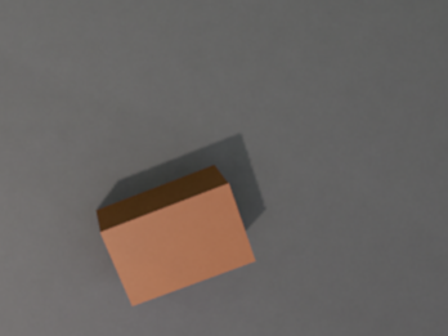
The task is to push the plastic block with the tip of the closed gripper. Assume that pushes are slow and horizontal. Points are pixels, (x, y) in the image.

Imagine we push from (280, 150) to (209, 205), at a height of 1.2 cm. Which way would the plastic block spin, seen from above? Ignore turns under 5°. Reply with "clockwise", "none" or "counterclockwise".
none
